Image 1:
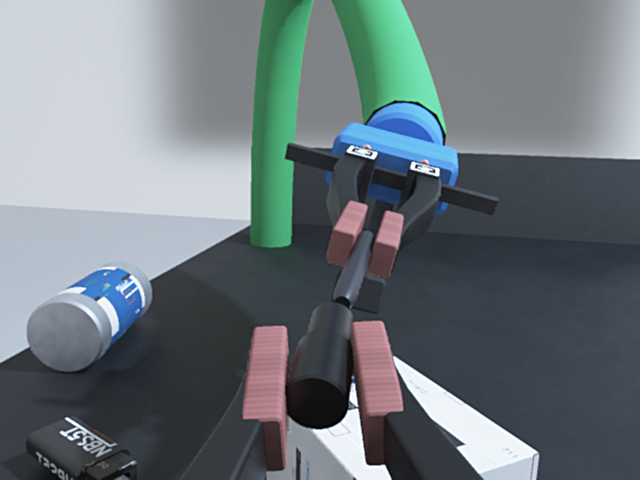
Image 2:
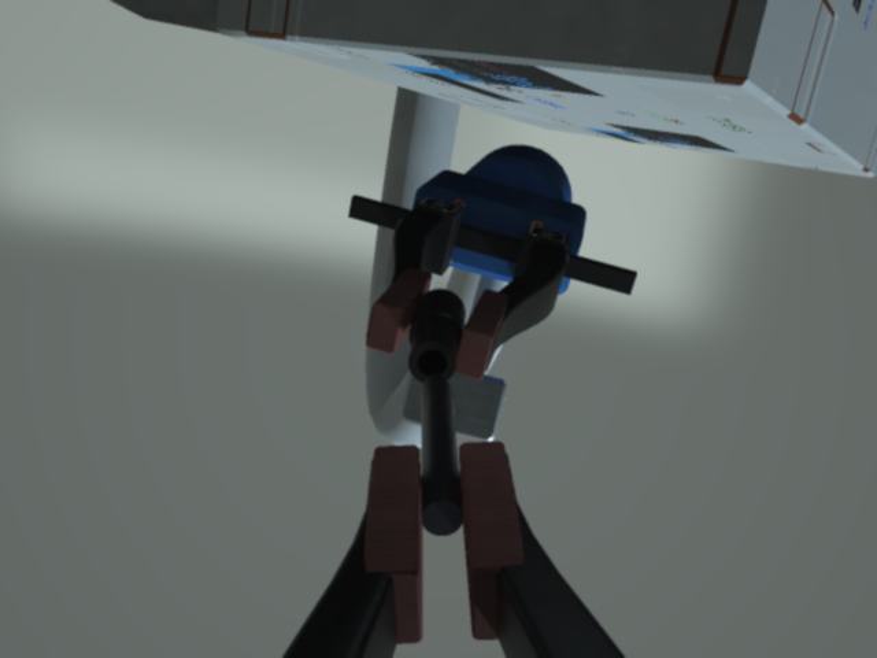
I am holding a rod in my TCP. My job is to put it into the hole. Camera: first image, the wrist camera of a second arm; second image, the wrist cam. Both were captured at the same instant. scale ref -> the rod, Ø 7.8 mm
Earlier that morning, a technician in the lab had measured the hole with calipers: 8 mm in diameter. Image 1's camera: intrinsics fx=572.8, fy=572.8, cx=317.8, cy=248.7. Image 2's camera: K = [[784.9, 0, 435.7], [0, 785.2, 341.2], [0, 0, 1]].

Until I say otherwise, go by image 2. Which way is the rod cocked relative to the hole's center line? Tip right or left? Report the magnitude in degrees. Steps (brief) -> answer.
Tip at (436, 383)
50 mm back along its center line: (441, 493)
If it were straight, that would be at (420, 494)
The difference has a component of 19.9 px right
At about 5.13 px/mm, that's 19.9 / 5.13 = 3.9 mm
Its tail end leans asin(3.9 / 50) = 4° that way, so its tip points left
Answer: Left, 4°
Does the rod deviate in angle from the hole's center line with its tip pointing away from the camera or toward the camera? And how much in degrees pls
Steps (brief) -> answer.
Tip at (436, 383)
50 mm back along its center line: (441, 493)
If it were straight, that would be at (420, 494)
The difference has a component of 3.5 px toward the camera
At about 4.34 px/mm, that's 3.5 / 4.34 = 0.8 mm
Its tail end leans asin(0.8 / 50) = 1° that way, so its tip points away from the camera
Answer: Away, 1°
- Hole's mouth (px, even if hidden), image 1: (332, 321)
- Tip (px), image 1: (342, 303)
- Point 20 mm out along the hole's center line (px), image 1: (339, 291)
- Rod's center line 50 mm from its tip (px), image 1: (363, 247)
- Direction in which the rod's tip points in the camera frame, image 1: [-0.20, 0.36, -0.91]
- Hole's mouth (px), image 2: (432, 363)
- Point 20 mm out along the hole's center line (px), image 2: (426, 397)
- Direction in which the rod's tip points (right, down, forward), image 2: [-0.02, -0.38, 0.92]
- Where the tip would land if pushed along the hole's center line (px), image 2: (439, 364)
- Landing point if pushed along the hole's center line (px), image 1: (338, 322)
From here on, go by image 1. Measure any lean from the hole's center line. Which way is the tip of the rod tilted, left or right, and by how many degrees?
Left, 5 degrees
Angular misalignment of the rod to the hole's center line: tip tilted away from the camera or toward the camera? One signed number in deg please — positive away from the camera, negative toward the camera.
0
